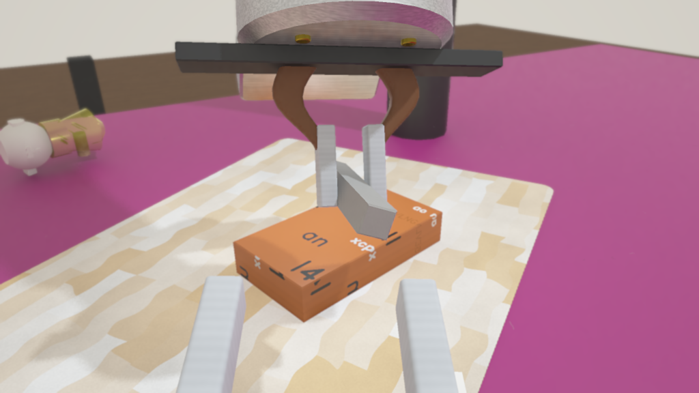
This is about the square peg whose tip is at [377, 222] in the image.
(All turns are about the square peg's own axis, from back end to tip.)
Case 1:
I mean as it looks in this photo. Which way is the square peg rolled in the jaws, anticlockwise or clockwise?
Clockwise
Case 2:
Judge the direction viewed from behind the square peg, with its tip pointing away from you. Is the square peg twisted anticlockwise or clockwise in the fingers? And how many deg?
17.4° anticlockwise
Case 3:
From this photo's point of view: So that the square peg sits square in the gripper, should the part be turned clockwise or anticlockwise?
Anticlockwise
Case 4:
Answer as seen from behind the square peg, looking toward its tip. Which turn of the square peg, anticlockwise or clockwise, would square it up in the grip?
Clockwise
